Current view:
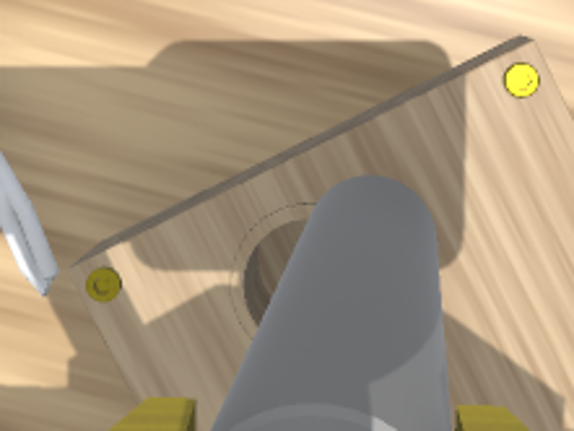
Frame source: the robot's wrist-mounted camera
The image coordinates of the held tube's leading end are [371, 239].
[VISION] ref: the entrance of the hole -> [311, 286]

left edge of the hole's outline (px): [244, 272]
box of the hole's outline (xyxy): [243, 218, 379, 353]
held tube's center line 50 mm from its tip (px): [353, 339]
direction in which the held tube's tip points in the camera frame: [0.07, -0.07, 0.99]
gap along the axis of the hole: 0.5 mm
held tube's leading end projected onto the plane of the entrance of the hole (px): [371, 239]
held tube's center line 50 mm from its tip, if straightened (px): [362, 334]
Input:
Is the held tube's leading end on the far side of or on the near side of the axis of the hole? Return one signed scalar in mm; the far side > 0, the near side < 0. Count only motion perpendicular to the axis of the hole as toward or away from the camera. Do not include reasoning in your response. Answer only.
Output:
-10.9
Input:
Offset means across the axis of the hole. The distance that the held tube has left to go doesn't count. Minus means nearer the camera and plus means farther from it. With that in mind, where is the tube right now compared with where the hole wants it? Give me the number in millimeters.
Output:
-10.9 mm
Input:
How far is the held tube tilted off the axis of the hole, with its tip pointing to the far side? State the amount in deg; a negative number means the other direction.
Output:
-1
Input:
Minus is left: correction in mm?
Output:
-9.2 mm
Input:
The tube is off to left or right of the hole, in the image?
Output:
Right
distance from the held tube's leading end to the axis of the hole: 14.3 mm
